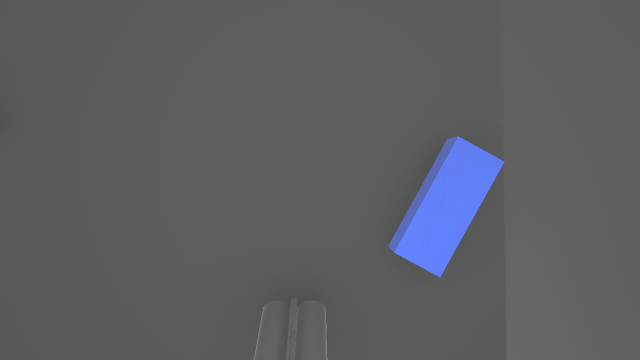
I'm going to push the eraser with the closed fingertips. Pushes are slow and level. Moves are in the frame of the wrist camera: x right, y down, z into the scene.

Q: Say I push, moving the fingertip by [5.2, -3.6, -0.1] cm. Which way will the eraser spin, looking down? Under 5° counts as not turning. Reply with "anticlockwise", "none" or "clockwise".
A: none

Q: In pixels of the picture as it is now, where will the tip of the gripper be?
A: [410, 232]
